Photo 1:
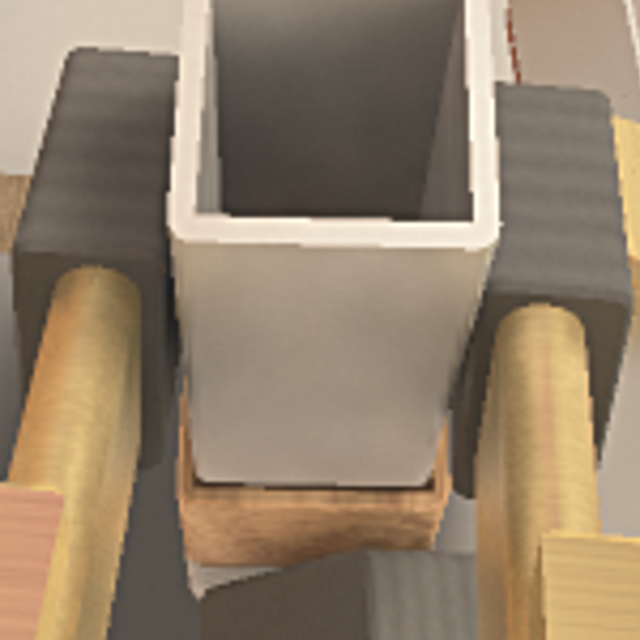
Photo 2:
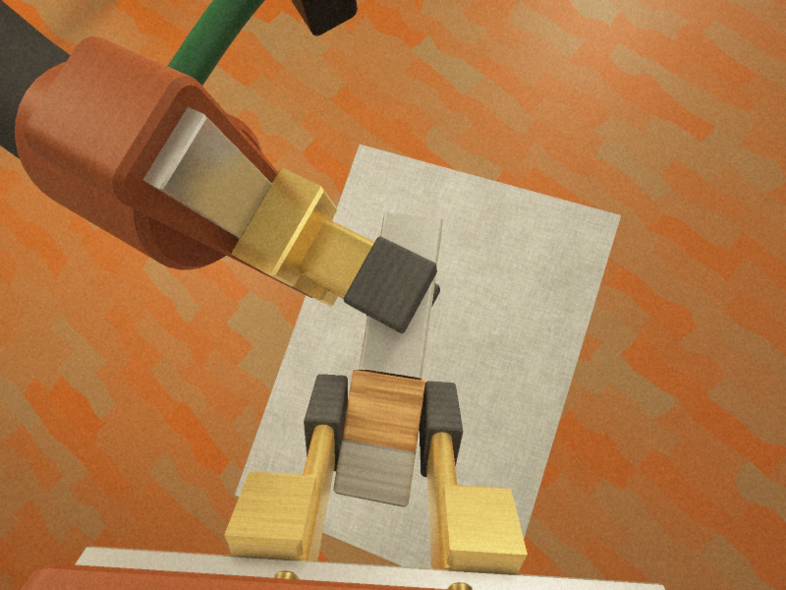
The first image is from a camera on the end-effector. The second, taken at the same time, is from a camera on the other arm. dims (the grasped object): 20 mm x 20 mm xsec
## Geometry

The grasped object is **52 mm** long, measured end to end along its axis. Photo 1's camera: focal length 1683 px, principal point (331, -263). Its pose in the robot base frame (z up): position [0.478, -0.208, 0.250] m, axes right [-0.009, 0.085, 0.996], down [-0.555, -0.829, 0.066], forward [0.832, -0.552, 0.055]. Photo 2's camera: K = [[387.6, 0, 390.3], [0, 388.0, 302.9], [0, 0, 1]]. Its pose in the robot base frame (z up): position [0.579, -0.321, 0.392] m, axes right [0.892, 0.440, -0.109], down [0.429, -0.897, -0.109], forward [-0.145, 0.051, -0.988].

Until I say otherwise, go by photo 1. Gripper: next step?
It's lined up and straight, so slide it straight in.
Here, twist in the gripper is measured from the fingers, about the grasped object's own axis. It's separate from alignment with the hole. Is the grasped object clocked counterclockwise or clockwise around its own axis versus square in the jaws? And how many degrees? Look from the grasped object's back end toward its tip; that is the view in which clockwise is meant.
counterclockwise, 4°
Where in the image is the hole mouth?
(315, 367)
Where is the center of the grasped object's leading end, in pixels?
(314, 363)
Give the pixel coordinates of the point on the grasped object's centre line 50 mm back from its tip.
(334, 104)
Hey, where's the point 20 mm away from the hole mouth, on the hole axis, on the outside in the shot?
(322, 283)
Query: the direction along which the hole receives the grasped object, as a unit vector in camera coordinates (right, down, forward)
[-0.03, 0.62, 0.78]
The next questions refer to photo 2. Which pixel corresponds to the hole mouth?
(391, 374)
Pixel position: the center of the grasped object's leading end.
(392, 371)
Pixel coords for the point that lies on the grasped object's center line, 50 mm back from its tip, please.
(413, 231)
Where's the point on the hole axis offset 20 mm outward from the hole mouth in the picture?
(400, 316)
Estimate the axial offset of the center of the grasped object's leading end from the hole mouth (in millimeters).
1 mm
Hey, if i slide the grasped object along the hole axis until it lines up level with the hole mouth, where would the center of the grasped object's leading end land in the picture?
(391, 374)
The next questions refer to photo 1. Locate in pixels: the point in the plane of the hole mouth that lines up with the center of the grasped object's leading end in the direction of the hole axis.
(314, 366)
